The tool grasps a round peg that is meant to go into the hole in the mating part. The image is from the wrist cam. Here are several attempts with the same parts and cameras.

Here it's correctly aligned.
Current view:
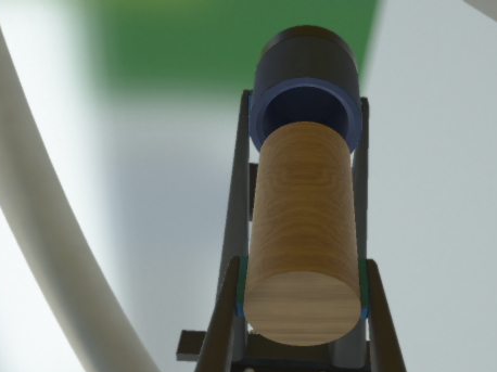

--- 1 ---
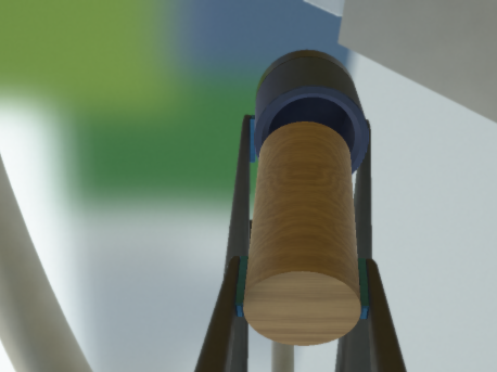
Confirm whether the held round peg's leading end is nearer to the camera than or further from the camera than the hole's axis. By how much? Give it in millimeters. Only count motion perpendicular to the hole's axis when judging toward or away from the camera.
0.2 mm further

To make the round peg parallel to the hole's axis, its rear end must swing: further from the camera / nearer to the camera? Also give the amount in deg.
9 degrees nearer
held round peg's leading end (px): [304, 161]
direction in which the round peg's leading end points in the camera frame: [0.03, -0.73, 0.68]

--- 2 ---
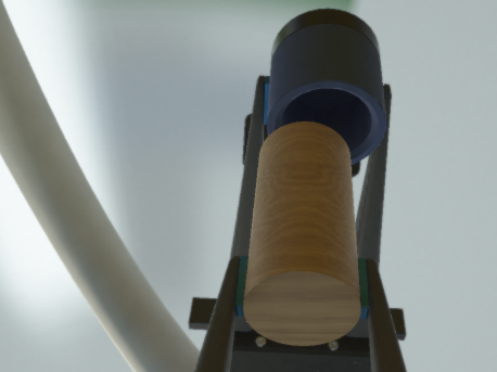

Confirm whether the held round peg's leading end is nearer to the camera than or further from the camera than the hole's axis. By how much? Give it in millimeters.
2.8 mm further

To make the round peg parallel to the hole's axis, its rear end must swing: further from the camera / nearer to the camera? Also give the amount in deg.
10 degrees further
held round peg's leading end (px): [304, 161]
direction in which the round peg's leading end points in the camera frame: [0.03, -0.73, 0.68]

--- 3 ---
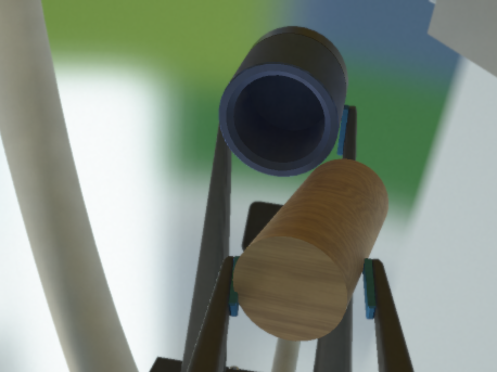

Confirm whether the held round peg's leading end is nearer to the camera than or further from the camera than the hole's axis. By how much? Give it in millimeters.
16.8 mm further

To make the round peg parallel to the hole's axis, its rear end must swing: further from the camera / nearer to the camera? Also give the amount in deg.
8 degrees further
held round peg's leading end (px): [344, 201]
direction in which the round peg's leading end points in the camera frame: [0.30, -0.45, 0.84]
